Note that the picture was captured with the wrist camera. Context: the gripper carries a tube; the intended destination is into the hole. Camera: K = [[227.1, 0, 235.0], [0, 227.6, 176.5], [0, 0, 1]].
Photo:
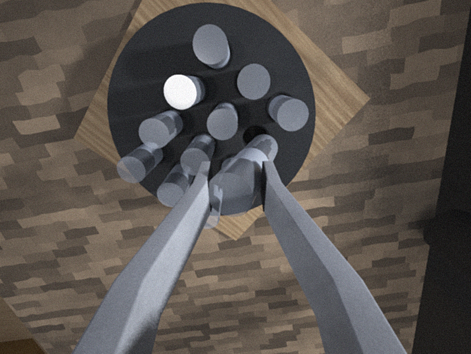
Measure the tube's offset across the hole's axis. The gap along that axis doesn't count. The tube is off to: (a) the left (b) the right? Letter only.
b

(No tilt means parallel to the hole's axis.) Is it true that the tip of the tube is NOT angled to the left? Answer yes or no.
yes

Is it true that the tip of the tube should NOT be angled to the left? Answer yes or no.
no

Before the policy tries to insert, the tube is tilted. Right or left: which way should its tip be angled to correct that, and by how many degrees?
Left, 16 degrees
